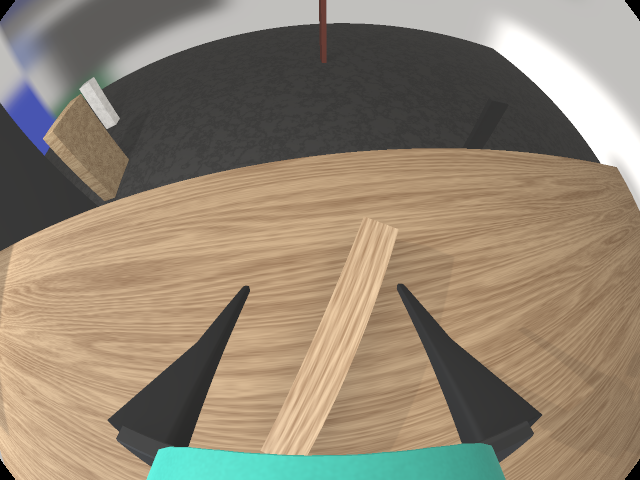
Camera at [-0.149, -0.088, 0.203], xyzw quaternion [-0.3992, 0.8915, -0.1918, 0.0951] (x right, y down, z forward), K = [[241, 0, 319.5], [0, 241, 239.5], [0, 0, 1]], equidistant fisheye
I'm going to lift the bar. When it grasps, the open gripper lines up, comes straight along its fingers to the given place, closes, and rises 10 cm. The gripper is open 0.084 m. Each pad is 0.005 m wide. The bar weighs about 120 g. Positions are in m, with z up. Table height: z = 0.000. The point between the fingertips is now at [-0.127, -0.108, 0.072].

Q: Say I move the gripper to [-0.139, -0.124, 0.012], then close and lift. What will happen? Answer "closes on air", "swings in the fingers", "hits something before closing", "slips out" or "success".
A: success

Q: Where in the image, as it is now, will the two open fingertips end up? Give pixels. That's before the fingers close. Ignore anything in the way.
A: [296, 304] and [400, 300]

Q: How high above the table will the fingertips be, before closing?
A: 0.012 m

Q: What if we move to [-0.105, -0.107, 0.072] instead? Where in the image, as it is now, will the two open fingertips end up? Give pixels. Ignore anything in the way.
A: [229, 262] and [370, 261]

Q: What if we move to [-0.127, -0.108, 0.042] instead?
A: [262, 298] and [384, 296]

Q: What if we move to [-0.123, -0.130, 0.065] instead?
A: [277, 264] and [412, 261]
